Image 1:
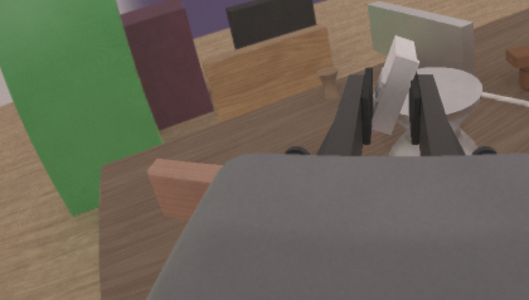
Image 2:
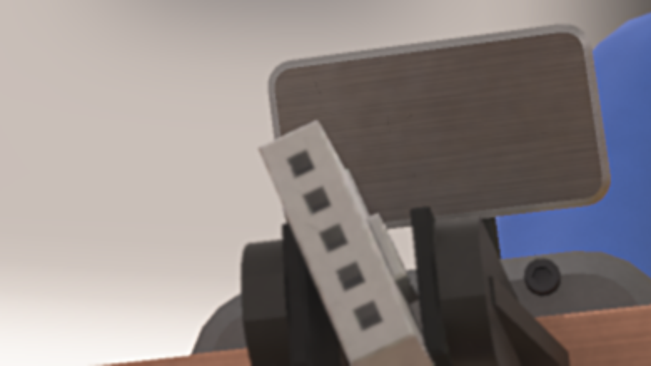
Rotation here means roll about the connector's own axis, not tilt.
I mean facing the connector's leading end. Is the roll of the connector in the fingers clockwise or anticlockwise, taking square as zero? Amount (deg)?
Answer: 19 degrees anticlockwise

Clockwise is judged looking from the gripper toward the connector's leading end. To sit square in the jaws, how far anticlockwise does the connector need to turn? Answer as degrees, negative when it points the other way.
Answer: 19
